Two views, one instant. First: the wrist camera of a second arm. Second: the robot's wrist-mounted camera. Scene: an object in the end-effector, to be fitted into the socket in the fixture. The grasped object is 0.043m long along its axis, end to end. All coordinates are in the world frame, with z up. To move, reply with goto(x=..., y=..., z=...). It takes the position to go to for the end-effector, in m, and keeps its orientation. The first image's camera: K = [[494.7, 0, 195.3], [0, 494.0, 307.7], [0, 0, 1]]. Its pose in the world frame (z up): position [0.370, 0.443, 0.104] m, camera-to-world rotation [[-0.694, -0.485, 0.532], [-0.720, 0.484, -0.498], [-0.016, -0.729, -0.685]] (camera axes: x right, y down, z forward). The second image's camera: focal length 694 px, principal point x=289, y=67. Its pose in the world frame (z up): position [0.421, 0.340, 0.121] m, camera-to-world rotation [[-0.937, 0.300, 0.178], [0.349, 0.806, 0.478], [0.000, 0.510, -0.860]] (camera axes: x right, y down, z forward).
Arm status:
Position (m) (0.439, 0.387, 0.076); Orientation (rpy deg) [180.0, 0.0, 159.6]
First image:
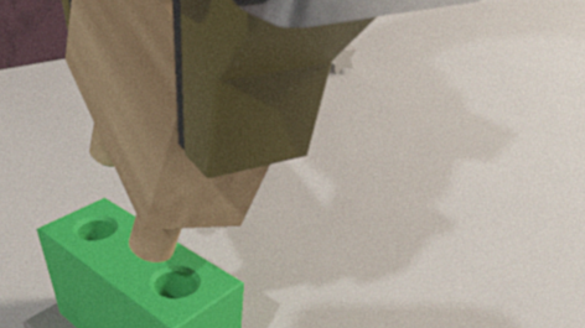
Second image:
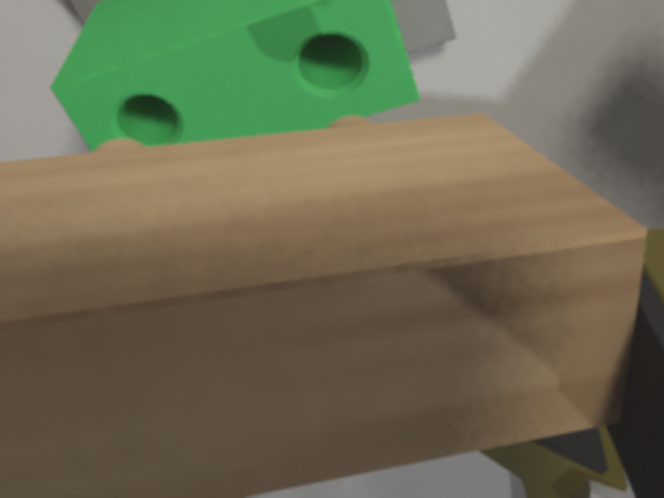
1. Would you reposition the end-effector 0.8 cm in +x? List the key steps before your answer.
Now at (0.439, 0.387, 0.076)
Move by (0.008, 0.000, 0.000)
x: 0.439 + 0.008 = 0.447
y: 0.387 + 0.000 = 0.387
z: 0.076 + 0.000 = 0.076
Answer: goto(x=0.447, y=0.387, z=0.076)
